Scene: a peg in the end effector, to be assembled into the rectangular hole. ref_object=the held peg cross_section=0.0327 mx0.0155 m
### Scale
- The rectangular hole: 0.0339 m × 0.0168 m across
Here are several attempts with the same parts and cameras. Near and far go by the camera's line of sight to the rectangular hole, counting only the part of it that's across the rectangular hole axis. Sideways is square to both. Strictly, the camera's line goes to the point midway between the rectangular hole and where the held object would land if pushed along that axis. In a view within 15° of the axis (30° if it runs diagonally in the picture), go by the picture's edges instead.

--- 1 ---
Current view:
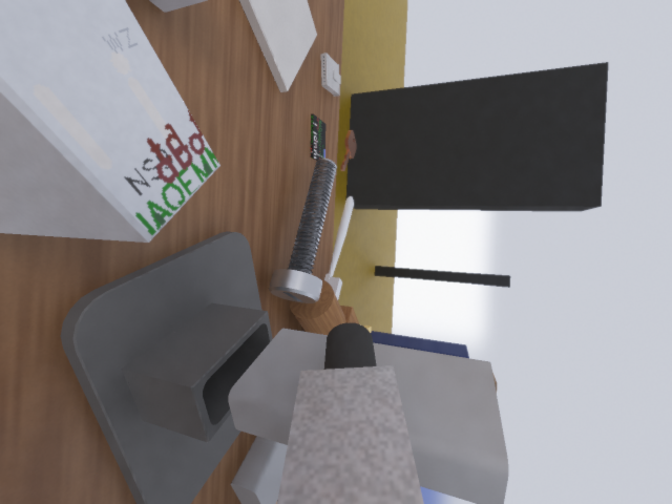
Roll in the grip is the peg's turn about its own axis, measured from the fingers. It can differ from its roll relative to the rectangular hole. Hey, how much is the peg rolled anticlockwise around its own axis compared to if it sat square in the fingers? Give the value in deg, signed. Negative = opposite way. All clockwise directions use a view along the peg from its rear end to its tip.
0
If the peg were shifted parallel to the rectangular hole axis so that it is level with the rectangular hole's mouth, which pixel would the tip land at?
[242, 368]
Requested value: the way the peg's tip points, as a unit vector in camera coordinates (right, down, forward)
[-0.94, -0.05, 0.33]

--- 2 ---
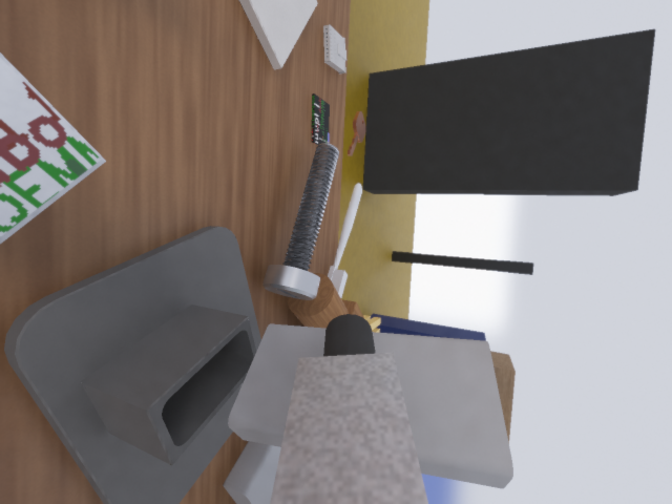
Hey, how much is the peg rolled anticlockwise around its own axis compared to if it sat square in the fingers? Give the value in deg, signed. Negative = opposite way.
21
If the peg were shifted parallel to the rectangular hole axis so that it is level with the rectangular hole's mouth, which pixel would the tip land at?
[234, 369]
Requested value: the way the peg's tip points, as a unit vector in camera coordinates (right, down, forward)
[-0.97, 0.00, 0.24]

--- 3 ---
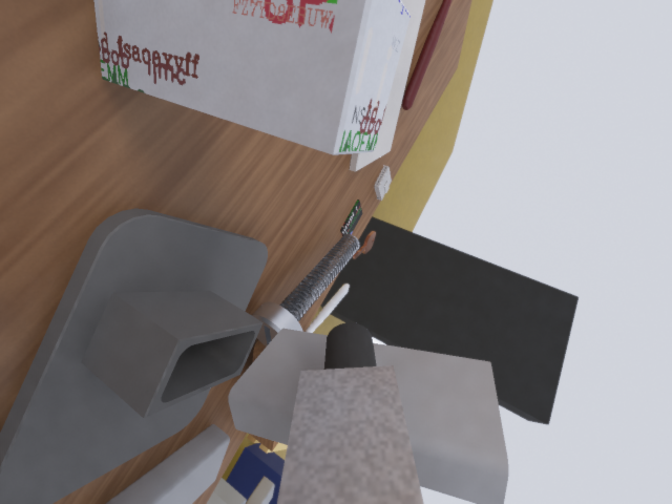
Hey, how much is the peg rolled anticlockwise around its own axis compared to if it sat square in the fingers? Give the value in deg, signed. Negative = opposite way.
0
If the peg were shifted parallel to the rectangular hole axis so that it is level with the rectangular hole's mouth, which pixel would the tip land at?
[237, 355]
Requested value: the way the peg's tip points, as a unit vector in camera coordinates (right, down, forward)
[-0.94, -0.05, 0.33]

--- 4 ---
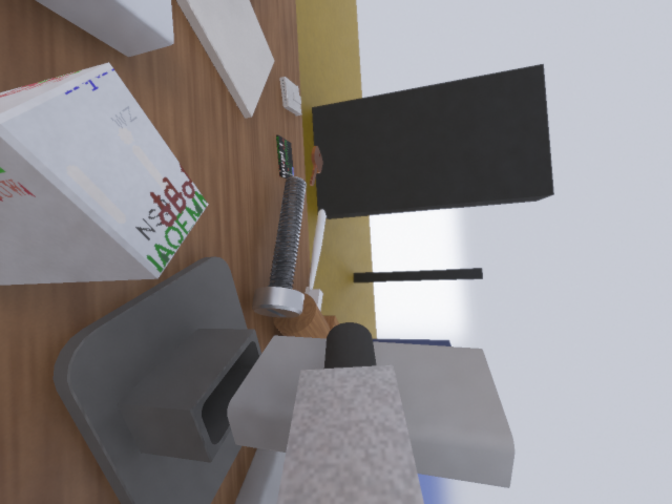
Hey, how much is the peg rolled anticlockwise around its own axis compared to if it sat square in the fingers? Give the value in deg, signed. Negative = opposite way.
0
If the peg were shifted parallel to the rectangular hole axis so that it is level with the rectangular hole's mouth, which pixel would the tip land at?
[222, 381]
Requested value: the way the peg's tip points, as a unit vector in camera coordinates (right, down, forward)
[-0.97, 0.01, 0.23]

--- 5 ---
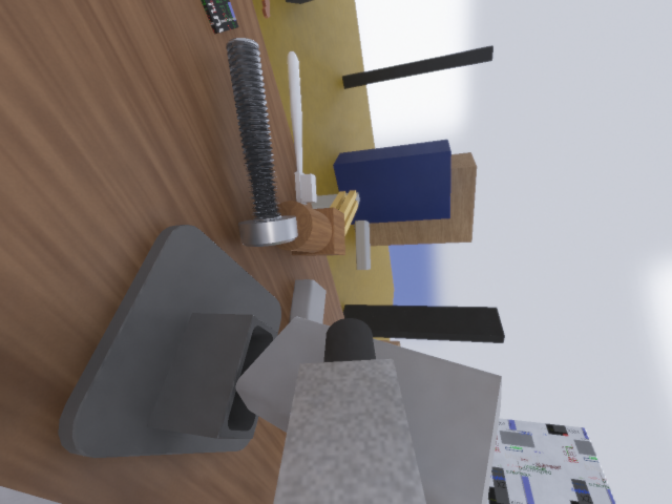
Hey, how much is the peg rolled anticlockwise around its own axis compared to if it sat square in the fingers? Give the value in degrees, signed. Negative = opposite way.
12
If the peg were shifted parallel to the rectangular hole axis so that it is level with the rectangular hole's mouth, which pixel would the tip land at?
[253, 358]
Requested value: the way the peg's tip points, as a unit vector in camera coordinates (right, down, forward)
[-0.83, -0.08, 0.55]

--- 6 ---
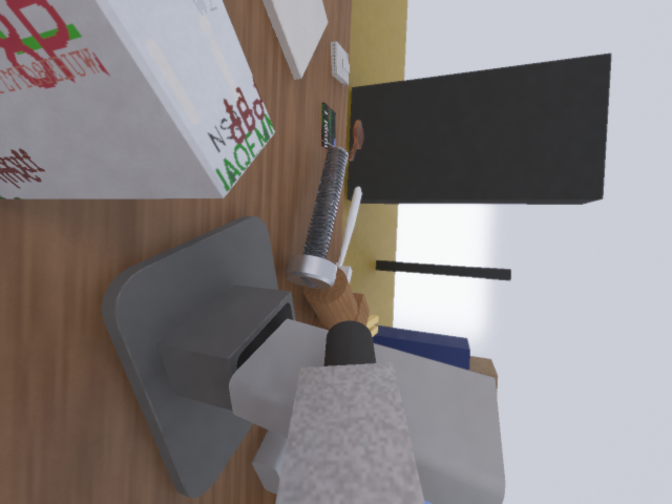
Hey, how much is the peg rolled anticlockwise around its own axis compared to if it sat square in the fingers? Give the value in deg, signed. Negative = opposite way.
0
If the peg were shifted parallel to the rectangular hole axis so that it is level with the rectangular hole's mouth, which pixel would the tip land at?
[260, 360]
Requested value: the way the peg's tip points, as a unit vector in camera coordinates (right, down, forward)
[-0.93, -0.16, 0.34]

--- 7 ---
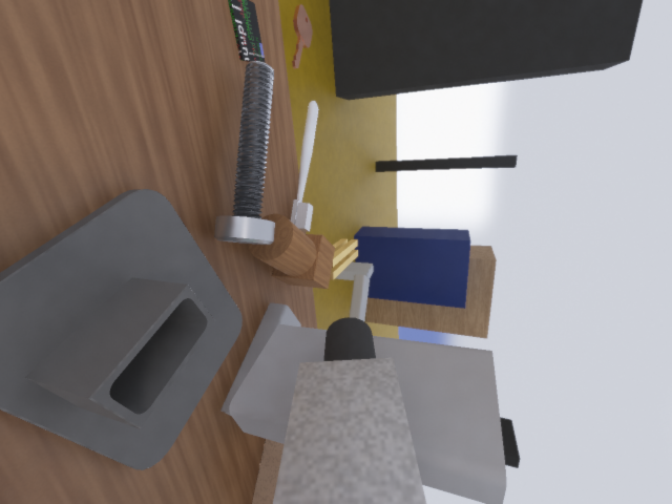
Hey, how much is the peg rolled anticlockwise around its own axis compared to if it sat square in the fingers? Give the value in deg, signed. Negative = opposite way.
14
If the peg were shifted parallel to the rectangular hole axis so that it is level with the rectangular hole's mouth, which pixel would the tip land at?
[201, 358]
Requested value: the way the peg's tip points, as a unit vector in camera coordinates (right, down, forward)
[-0.93, -0.01, 0.36]

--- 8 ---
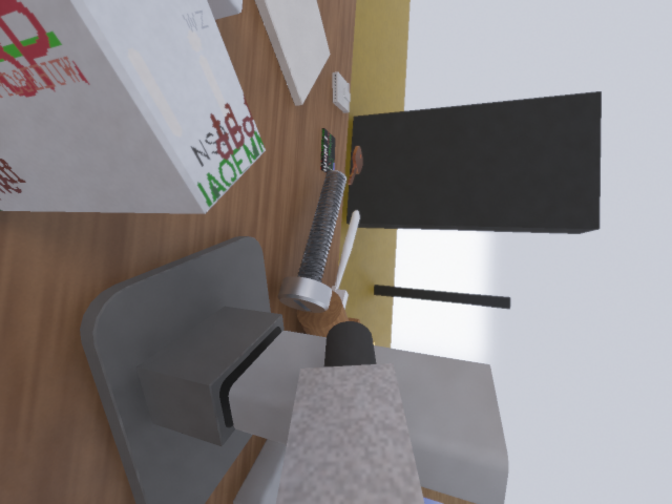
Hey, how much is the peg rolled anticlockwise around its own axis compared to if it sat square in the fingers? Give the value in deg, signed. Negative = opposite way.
-4
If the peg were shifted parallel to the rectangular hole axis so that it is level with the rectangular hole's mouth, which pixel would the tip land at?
[257, 372]
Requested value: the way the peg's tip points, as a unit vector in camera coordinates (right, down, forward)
[-0.94, -0.05, 0.33]
